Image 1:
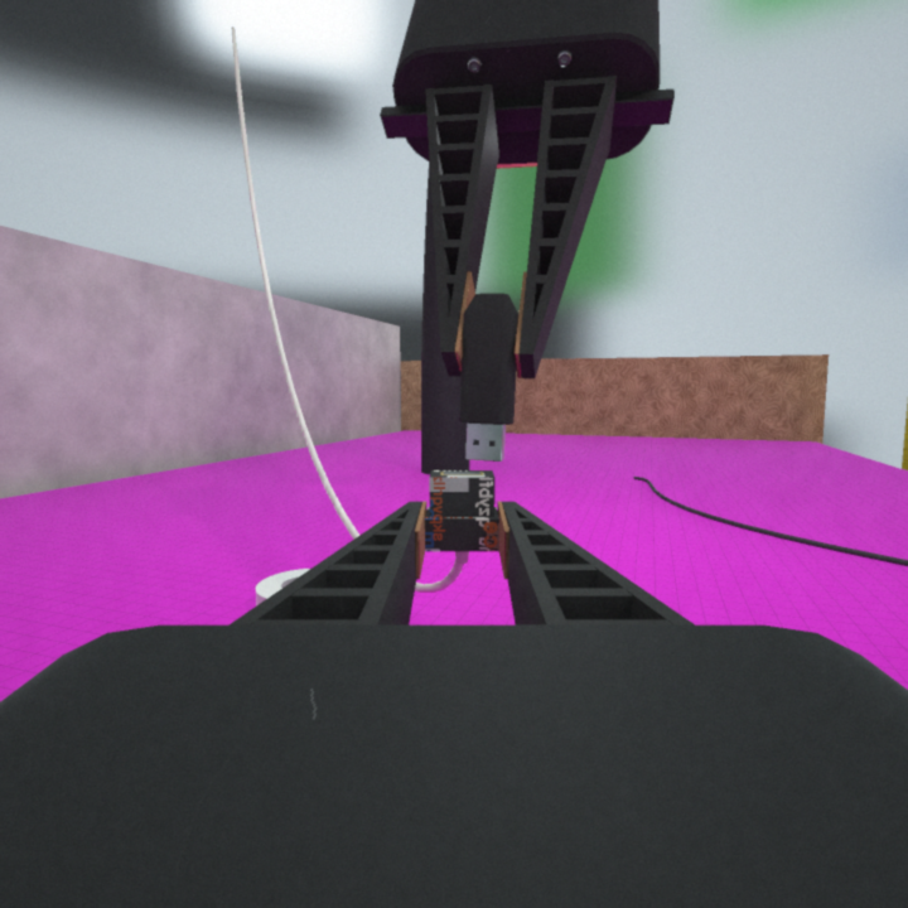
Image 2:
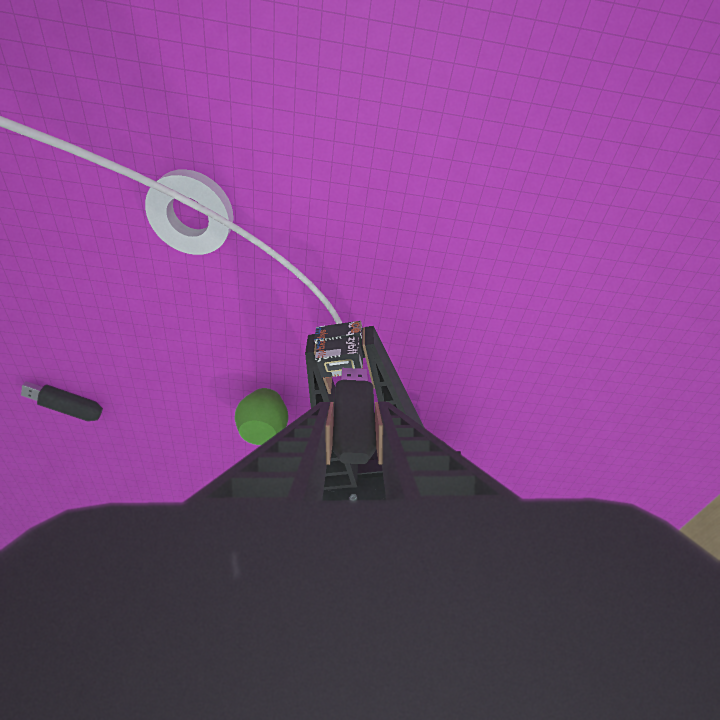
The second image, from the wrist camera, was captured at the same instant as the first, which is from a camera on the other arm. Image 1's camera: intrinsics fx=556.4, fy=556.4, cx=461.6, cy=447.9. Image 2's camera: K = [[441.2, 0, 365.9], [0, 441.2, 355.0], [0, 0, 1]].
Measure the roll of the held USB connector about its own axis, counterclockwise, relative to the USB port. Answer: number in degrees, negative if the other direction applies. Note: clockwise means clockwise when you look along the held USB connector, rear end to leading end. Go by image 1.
-15

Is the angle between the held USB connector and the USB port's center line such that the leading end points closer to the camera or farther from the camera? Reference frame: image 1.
Closer

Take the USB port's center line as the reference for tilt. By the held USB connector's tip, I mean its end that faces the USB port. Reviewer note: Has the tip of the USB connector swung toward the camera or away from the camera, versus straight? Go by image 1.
The tip has swung 3° toward the camera.

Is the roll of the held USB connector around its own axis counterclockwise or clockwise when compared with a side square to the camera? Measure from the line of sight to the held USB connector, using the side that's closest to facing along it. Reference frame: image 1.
Clockwise

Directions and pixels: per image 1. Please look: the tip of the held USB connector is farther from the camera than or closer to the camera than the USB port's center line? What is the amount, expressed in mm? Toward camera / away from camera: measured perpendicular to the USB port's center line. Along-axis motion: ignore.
Closer, 1 mm
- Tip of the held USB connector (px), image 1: (484, 460)
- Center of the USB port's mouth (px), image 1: (462, 473)
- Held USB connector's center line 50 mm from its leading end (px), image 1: (492, 304)
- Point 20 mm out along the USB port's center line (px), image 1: (462, 413)
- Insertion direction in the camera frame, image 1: [0.00, 0.99, 0.13]
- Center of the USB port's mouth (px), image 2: (339, 365)
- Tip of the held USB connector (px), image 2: (354, 371)
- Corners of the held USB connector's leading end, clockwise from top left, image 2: (341, 367), (367, 368), (366, 375), (341, 374)
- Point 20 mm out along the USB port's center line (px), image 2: (336, 395)
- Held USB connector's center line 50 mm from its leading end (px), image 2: (354, 452)
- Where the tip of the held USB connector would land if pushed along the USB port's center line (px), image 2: (354, 365)
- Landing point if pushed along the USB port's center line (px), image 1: (484, 474)

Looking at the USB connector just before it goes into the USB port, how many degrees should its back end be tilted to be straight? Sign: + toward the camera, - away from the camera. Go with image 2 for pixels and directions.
-3°

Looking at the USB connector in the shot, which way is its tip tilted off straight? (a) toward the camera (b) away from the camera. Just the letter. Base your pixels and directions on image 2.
b
